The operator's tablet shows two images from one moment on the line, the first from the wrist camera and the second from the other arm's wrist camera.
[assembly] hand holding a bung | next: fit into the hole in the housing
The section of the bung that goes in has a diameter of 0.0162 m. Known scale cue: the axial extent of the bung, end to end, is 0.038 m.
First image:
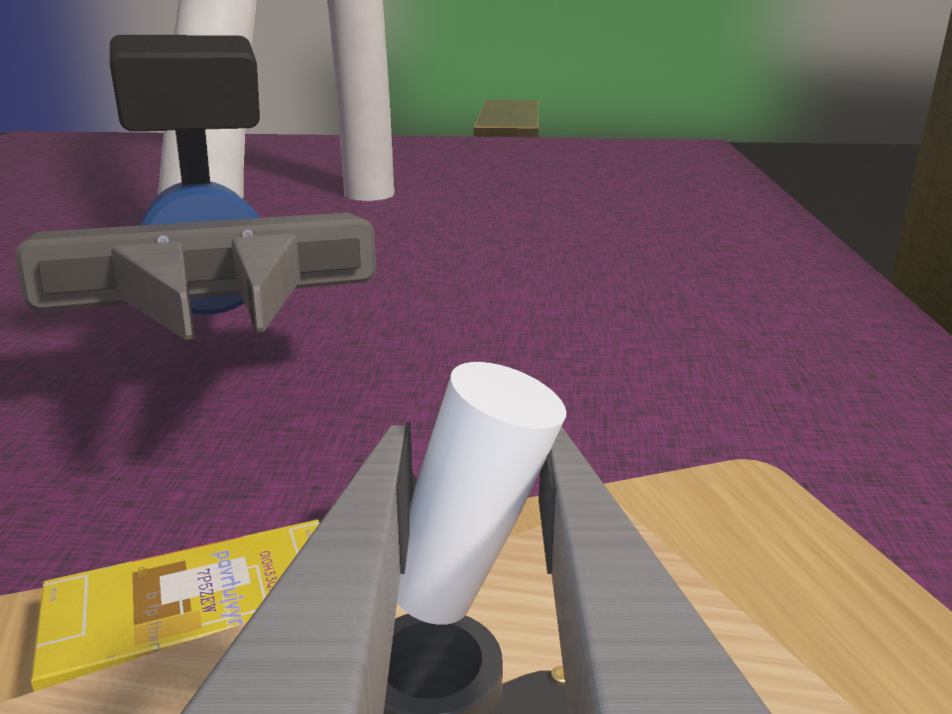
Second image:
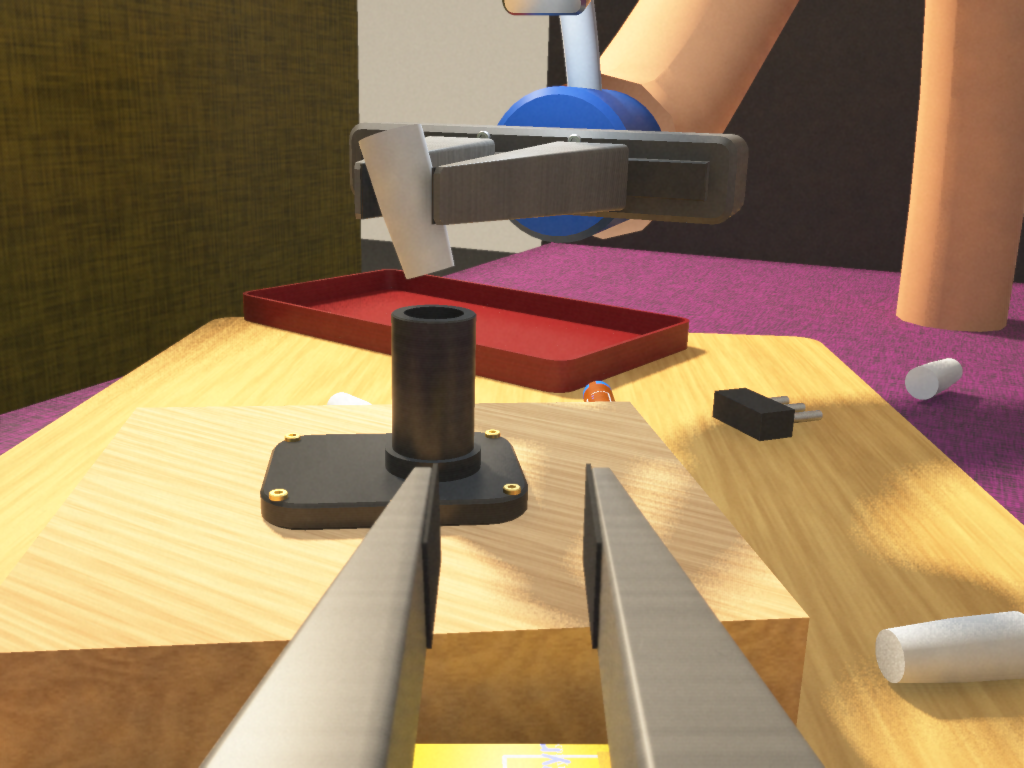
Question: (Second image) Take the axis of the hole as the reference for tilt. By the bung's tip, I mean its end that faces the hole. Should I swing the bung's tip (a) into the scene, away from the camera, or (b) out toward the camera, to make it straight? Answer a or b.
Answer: a
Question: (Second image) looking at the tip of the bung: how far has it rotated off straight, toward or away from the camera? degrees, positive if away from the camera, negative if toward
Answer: -8°
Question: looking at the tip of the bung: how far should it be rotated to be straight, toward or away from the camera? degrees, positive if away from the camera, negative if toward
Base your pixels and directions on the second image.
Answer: +8°
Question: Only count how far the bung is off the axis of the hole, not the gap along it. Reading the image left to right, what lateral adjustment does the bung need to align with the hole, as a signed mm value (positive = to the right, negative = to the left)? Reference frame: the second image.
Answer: +1 mm
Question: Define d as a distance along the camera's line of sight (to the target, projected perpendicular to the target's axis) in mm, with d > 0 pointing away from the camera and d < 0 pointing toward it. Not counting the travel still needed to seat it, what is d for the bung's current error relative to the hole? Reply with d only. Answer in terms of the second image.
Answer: -2
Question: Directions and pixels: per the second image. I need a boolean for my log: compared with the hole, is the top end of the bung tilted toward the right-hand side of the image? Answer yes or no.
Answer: no
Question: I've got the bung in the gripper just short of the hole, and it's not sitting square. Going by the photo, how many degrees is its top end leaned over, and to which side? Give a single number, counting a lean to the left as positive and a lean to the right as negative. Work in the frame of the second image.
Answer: 17°
